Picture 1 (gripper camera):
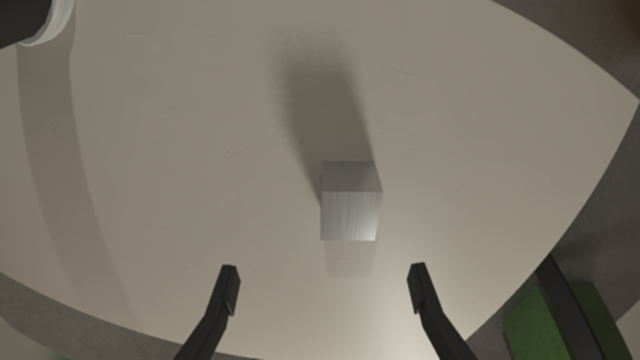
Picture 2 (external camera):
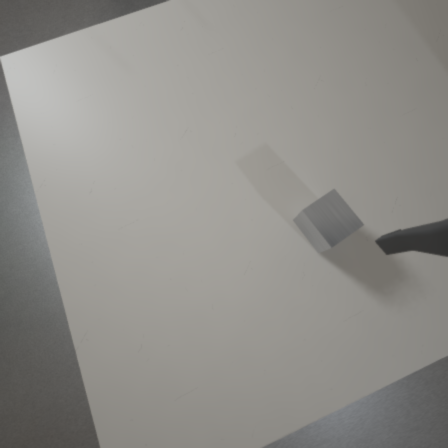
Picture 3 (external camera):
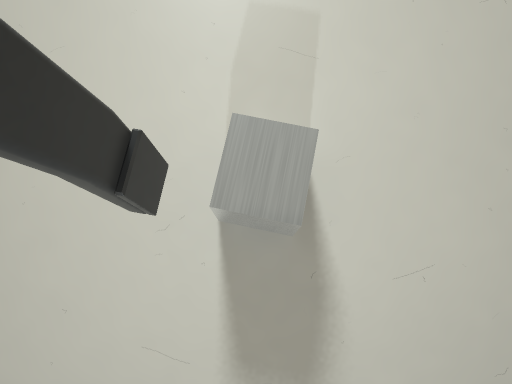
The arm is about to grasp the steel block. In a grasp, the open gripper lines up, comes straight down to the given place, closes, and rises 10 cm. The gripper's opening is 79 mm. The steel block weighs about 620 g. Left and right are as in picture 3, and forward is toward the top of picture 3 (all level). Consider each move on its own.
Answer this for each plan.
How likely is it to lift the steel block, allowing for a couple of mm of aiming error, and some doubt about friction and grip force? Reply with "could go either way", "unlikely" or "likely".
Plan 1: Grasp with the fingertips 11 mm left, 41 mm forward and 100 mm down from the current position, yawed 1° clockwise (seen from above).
likely
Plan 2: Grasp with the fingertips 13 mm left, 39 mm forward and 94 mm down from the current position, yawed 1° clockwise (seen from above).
likely
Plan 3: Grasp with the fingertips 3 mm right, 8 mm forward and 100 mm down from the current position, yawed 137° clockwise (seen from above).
unlikely
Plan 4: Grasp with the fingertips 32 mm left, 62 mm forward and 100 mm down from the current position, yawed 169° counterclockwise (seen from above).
unlikely
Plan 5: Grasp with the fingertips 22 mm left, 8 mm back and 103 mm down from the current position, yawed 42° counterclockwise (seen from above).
unlikely
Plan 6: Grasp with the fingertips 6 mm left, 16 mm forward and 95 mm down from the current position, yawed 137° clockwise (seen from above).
unlikely
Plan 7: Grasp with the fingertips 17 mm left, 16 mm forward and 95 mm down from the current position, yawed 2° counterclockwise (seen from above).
likely
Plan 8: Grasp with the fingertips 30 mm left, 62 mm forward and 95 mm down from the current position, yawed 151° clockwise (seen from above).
unlikely
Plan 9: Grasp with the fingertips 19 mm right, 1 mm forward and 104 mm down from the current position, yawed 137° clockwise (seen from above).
unlikely
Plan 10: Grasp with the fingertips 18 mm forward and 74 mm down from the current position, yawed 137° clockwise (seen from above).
unlikely
